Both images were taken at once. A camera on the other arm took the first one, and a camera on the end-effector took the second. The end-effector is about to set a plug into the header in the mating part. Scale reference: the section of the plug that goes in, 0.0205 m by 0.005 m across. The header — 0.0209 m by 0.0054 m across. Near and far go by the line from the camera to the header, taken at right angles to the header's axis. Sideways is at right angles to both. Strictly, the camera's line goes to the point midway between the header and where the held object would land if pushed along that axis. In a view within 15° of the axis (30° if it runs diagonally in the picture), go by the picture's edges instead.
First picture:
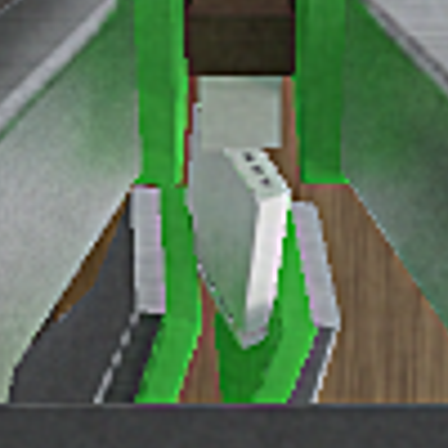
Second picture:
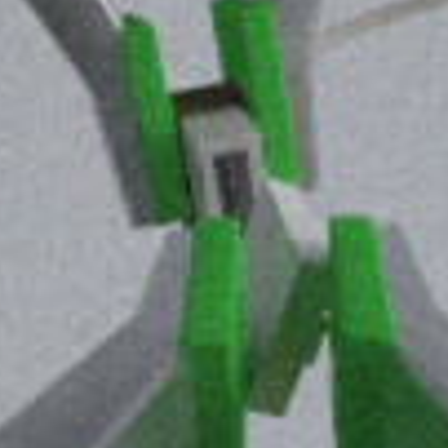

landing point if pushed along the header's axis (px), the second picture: (238, 214)
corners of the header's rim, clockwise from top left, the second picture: (212, 155), (246, 148), (264, 269), (231, 277)
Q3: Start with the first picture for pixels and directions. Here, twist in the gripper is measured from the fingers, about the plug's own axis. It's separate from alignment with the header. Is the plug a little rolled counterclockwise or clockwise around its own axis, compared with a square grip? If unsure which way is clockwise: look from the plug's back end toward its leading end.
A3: clockwise
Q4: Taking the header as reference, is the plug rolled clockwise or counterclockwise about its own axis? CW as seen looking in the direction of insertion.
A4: clockwise
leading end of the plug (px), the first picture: (240, 144)
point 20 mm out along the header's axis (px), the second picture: (270, 266)
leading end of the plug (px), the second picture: (256, 243)
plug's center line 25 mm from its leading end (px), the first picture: (226, 264)
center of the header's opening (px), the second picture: (238, 214)
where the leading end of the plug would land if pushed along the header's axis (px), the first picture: (239, 82)
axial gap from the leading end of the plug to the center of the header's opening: 12 mm
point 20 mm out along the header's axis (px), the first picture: (240, 186)
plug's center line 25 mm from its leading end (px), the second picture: (286, 323)
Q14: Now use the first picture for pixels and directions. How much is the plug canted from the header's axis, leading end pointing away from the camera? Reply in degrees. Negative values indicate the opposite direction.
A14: 0
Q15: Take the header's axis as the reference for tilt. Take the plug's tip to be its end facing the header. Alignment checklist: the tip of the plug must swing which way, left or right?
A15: left
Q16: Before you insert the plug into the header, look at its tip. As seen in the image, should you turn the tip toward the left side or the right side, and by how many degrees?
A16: The left side, 5 degrees
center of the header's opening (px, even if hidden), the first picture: (240, 82)
